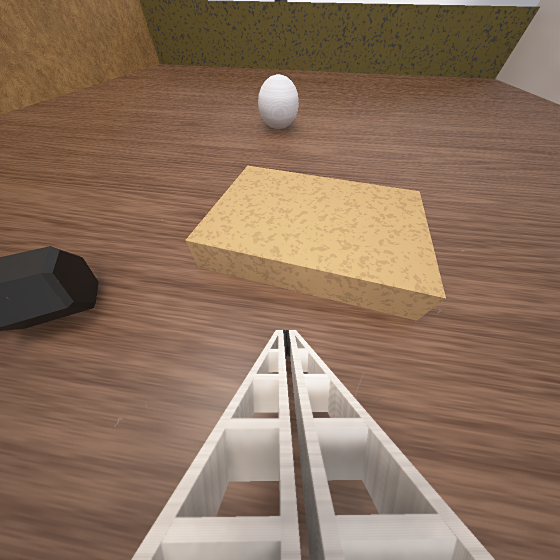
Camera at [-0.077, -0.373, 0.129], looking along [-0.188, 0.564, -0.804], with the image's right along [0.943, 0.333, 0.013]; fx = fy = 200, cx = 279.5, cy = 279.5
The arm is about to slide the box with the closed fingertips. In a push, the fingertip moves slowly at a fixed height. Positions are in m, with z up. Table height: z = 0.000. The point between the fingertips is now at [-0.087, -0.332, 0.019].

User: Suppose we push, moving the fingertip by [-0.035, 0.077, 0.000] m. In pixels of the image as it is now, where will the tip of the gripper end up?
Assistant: [274, 235]

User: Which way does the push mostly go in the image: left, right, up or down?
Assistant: up

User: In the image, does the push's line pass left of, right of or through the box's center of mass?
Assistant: Left of it

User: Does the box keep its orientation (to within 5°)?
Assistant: No.
